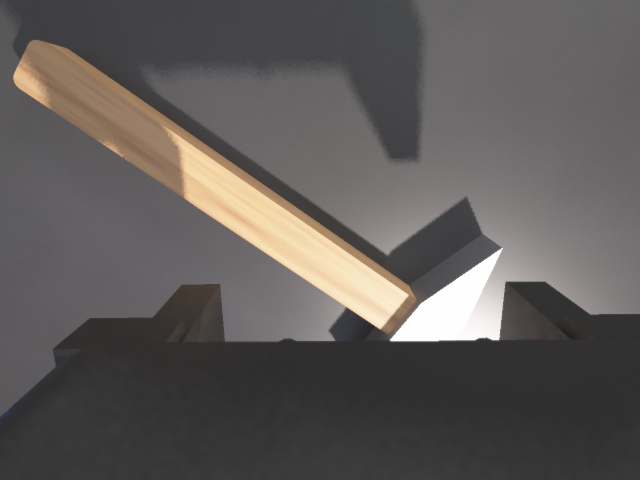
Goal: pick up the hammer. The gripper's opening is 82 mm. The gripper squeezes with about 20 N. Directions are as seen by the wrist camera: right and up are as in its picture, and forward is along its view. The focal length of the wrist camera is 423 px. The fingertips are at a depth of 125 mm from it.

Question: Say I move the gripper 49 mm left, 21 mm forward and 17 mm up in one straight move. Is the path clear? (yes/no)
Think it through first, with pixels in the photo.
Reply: Path of the gripper's tip: [361, 311] to [214, 252]
Height above the table: 60 mm to 36 mm
Nothing is in the way.
Answer: yes

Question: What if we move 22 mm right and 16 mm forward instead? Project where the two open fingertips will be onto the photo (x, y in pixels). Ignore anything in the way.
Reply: [299, 304] and [546, 302]

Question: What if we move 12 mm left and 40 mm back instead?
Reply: [119, 347] and [528, 344]

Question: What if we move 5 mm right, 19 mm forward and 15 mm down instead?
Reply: [250, 346] and [491, 345]

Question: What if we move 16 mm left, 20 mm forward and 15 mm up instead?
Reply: [190, 259] and [429, 256]

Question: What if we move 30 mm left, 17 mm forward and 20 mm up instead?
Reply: [144, 246] and [389, 243]
